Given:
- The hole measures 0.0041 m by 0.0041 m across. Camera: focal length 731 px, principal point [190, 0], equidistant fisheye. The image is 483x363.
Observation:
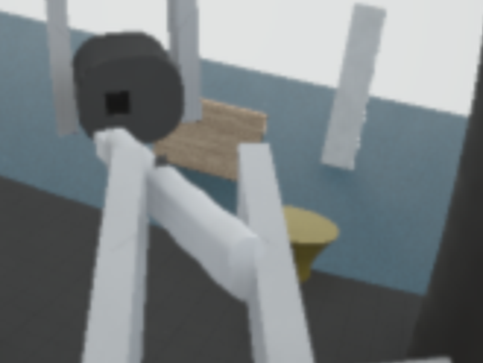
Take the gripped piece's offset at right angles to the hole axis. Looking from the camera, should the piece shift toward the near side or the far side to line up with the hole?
Near side

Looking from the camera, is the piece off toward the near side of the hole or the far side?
Far side

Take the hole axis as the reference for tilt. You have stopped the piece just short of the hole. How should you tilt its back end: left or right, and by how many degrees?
Left, 12°

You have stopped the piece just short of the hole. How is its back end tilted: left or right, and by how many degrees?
Right, 12°

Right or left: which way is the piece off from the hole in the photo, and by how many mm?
Left, 3 mm

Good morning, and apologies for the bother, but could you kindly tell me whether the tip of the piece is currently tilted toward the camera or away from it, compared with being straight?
Away

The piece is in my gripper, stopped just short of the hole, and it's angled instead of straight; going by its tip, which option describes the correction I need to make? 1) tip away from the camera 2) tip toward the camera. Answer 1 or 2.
2

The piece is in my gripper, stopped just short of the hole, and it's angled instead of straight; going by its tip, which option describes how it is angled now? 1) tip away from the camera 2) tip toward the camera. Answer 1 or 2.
1
